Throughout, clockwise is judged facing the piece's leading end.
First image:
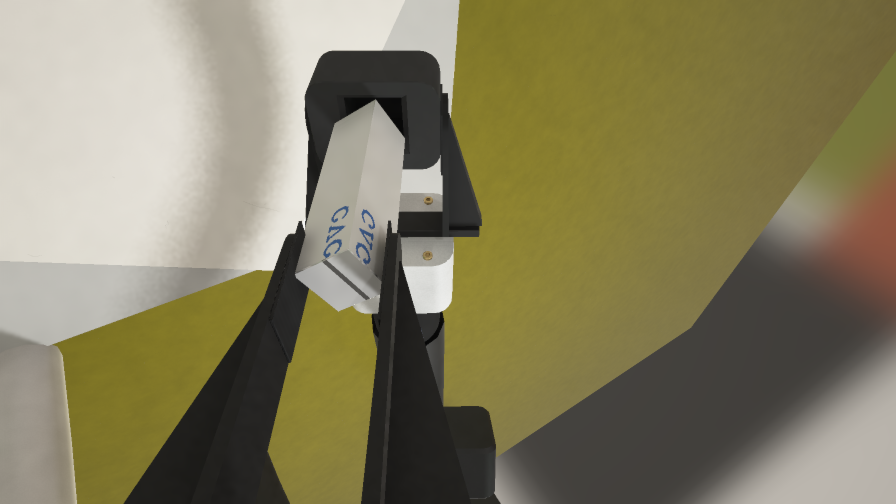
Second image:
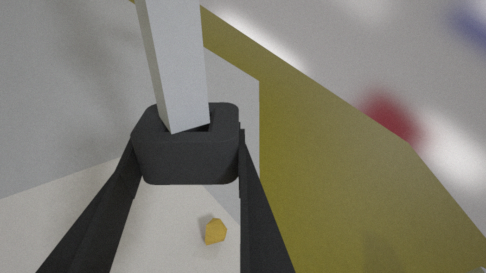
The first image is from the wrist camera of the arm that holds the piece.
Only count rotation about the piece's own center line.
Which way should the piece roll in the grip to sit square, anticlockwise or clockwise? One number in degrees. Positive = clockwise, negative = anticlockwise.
-31
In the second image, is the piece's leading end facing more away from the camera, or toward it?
Away
